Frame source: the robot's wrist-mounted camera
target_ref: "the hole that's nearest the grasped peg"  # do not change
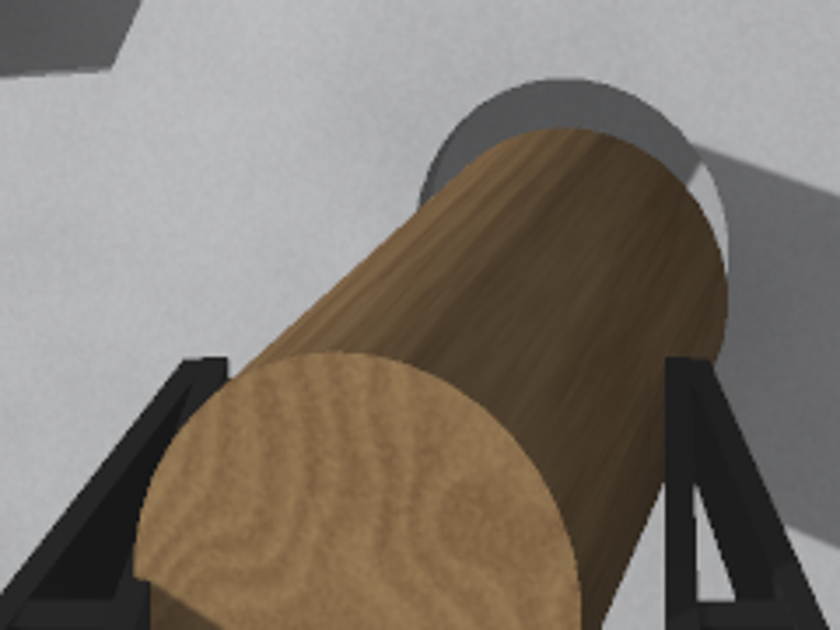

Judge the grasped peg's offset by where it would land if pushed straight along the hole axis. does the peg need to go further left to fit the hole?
yes

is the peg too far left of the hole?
no

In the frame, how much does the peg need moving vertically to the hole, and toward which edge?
2.7 mm, toward the top edge

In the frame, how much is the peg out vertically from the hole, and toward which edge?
2.7 mm, toward the bottom edge

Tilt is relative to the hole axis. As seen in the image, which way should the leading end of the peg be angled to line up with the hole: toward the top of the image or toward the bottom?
bottom

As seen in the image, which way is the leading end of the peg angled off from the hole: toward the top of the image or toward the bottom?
top

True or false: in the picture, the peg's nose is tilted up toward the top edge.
True
